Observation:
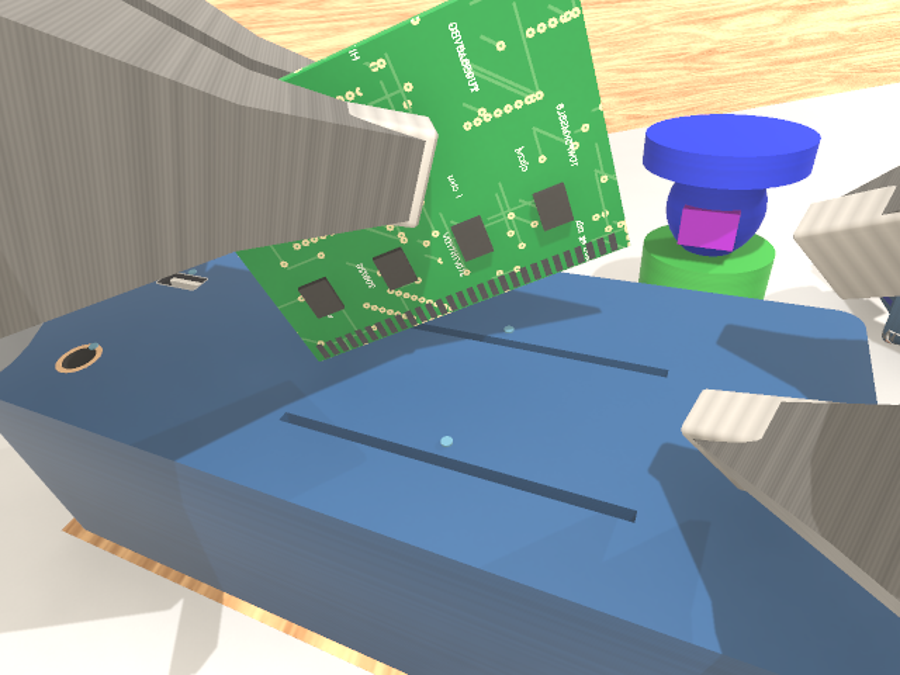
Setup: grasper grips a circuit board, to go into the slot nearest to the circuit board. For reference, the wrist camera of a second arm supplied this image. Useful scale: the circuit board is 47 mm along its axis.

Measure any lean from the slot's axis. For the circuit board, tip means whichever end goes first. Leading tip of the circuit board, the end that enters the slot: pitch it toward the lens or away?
Toward the lens

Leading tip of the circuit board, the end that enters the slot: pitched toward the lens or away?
Away

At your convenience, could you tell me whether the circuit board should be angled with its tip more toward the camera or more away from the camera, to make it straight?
Toward

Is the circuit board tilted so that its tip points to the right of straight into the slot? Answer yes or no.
yes

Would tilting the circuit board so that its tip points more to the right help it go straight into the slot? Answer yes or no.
no

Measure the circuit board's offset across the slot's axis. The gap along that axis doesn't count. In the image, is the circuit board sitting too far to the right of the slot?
No

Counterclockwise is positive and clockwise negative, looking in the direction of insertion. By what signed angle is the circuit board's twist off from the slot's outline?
+30°

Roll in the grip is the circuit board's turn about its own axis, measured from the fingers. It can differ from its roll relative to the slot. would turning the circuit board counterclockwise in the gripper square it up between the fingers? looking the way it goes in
yes

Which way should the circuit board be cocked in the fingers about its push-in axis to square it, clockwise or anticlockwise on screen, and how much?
anticlockwise, 6°

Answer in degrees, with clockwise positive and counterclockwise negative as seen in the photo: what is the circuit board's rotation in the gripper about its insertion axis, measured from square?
+6°
